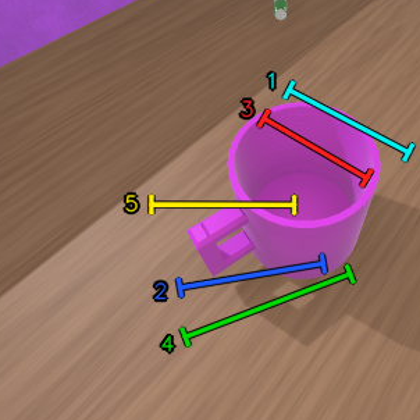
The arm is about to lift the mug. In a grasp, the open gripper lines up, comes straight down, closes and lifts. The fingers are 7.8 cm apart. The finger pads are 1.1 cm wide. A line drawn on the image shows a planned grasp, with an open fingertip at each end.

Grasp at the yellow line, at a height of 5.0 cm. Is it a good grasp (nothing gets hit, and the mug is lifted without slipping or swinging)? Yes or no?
Yes
